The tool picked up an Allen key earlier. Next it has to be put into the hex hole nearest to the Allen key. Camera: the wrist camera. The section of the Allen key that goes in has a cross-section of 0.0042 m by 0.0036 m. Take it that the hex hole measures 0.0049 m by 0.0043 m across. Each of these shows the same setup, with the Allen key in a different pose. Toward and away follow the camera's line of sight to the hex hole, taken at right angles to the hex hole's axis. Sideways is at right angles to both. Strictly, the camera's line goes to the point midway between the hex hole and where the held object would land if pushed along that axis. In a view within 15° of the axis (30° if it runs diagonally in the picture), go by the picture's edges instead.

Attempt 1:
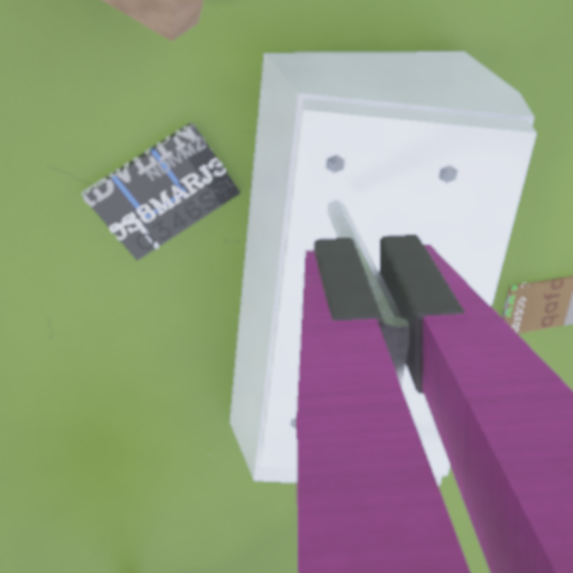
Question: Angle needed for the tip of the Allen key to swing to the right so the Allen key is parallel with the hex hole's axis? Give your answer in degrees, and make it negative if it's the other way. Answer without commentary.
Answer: 4.2
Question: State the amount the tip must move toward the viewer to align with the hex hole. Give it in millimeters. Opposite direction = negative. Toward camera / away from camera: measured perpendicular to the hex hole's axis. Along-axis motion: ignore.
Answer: 4.9
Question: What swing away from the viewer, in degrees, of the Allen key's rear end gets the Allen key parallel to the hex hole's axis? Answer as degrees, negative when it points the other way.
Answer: 16.2
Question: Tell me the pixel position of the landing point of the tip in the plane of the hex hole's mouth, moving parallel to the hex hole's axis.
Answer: (332, 183)
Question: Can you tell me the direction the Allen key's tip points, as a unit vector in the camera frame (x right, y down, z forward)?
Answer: [-0.11, -0.25, 0.96]
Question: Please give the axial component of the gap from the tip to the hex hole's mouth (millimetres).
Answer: 11.3 mm

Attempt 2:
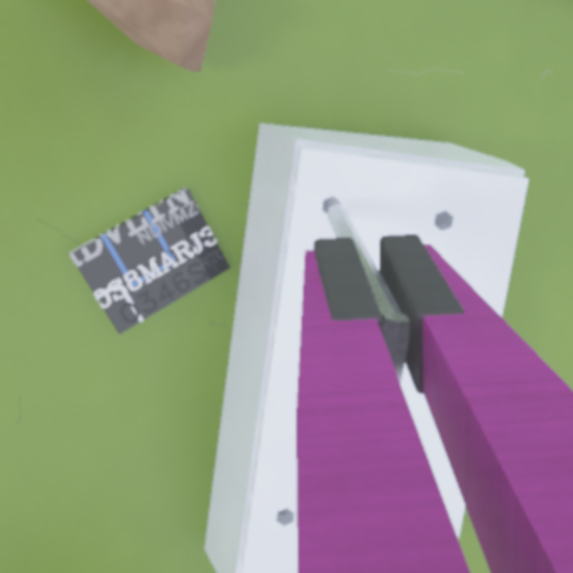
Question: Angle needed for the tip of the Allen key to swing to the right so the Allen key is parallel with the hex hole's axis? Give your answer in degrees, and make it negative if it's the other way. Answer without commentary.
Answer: 0.0
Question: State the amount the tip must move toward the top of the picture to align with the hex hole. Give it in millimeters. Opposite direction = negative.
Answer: 0.0
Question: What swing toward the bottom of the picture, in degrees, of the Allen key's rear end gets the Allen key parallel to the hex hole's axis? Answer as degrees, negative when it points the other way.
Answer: 0.1
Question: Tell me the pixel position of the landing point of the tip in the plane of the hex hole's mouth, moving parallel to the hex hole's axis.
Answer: (332, 206)
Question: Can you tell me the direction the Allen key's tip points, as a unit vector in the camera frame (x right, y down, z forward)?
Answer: [-0.11, -0.22, 0.97]
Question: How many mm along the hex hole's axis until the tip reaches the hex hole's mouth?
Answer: Can't tell exactly from nearly end-on: probably 0 to 21 mm. A look from the side would help.

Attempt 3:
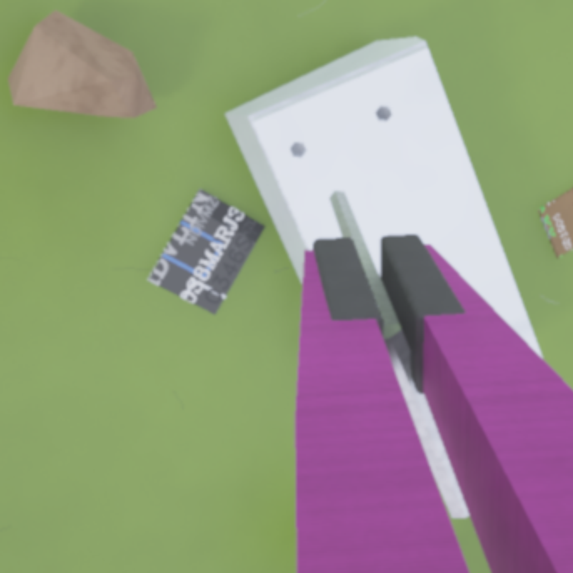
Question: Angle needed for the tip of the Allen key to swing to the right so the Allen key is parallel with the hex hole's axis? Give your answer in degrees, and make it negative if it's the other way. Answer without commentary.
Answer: 0.1
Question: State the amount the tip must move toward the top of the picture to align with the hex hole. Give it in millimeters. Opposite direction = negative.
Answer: -1.6
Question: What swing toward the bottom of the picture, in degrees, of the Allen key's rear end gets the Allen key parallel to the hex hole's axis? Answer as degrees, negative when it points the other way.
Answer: 0.2
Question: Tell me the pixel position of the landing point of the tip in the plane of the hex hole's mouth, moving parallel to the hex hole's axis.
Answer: (318, 143)
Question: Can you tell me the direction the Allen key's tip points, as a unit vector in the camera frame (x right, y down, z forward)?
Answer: [-0.10, -0.29, 0.95]
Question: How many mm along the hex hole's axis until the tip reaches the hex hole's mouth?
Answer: Can't tell exactly from nearly end-on: probably 52 to 79 mm. A look from the side would help.

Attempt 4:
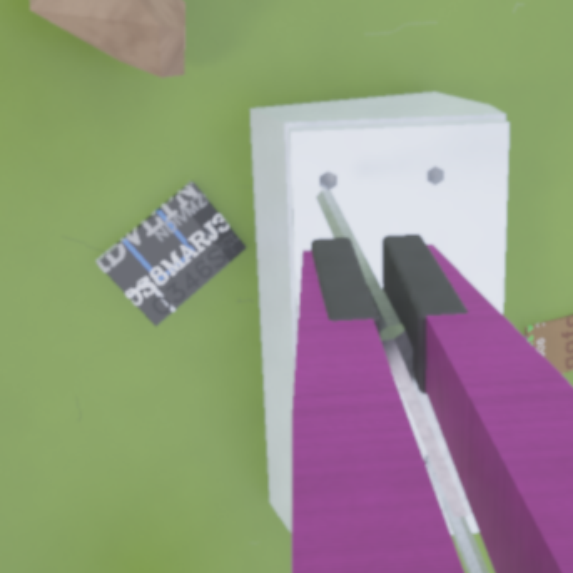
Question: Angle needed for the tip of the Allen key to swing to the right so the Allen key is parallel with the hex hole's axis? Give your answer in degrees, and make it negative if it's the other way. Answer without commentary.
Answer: 1.4
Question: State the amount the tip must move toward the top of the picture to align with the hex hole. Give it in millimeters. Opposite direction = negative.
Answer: -1.3
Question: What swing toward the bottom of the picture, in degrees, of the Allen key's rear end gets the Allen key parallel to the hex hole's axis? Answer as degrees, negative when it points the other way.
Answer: 0.0
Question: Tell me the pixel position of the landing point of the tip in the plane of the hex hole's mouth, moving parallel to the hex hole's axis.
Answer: (316, 175)
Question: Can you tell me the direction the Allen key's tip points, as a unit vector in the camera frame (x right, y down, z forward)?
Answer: [-0.14, -0.29, 0.95]
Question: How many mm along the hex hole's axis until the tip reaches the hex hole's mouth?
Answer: Can't tell exactly from nearly end-on: probably 13 to 36 mm. A look from the side would help.

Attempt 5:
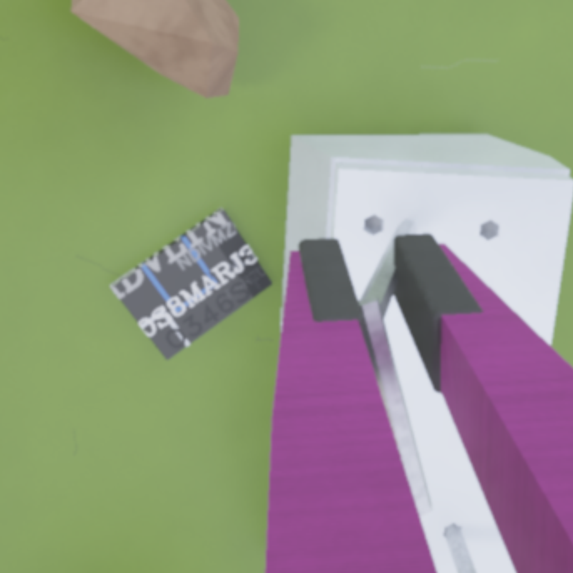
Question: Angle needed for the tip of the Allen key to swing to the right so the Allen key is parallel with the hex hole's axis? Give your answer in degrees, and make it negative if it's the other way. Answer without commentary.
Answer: -8.2
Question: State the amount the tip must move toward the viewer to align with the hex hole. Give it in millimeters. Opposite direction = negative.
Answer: 3.5
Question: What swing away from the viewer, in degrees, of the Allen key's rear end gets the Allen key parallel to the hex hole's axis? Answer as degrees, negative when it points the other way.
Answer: 12.9
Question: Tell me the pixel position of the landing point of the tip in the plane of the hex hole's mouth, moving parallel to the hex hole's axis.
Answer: (406, 225)
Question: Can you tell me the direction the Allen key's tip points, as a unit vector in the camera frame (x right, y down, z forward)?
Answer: [0.13, -0.16, 0.98]
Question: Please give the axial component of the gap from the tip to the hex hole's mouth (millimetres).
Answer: 1.7 mm

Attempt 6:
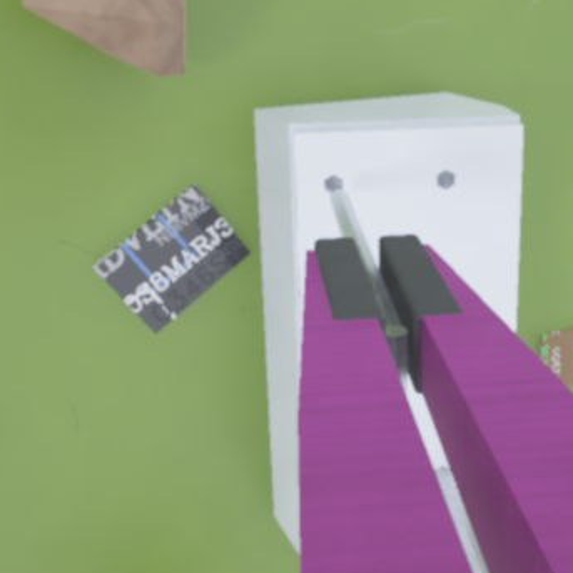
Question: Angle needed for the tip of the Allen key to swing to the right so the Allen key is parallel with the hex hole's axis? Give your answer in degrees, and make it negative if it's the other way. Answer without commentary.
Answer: 0.0
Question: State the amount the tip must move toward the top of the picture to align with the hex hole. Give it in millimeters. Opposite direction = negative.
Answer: 0.0
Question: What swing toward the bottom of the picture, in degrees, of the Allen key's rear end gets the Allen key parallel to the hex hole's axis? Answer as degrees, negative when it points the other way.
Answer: 0.0
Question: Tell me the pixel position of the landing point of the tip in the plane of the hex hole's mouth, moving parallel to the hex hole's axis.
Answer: (333, 184)
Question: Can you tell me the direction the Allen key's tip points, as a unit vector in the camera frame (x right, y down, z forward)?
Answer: [-0.10, -0.29, 0.95]
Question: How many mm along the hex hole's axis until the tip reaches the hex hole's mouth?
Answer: Can't tell exactly from nearly end-on: probably 4 to 26 mm. A look from the side would help.

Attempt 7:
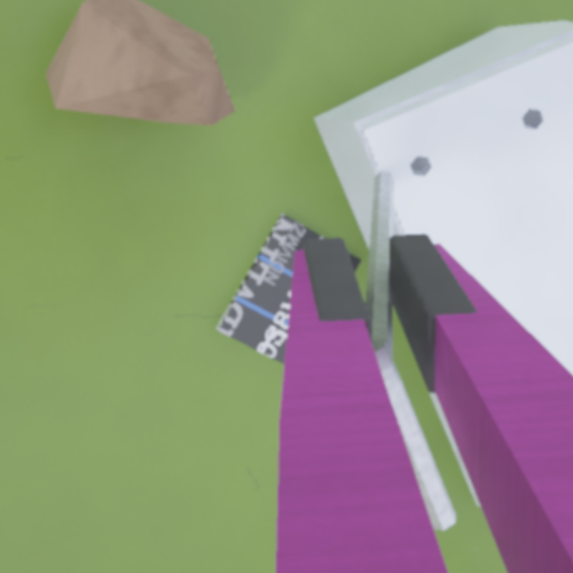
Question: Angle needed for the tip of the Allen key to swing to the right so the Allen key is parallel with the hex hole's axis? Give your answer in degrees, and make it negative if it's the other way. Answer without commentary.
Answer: -8.6
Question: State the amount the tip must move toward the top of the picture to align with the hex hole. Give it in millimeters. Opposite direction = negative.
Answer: 2.5
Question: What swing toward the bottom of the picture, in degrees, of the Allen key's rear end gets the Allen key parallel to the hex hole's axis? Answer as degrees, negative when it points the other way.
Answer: -4.6
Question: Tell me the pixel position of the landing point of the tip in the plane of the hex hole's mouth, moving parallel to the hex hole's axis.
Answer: (383, 178)
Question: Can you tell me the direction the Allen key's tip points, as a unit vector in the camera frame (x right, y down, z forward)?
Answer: [0.05, -0.37, 0.93]
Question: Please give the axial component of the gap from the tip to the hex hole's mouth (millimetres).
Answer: 0.4 mm
